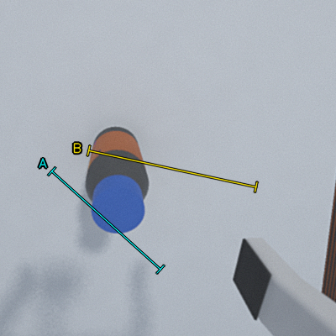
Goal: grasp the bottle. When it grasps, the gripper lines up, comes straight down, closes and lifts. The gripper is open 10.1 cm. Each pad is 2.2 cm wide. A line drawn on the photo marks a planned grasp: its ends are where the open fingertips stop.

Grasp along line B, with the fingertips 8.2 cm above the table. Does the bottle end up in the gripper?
No
